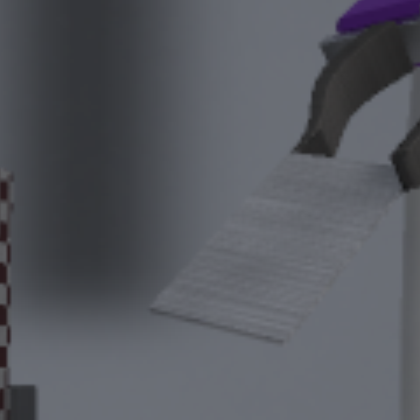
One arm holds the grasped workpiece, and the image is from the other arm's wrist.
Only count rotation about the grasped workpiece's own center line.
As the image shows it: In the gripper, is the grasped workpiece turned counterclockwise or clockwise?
clockwise

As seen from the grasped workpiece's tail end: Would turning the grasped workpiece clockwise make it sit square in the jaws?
yes

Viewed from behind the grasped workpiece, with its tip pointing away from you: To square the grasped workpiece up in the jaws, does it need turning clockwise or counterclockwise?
clockwise

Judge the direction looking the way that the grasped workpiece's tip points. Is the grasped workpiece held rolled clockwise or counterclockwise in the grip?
counterclockwise
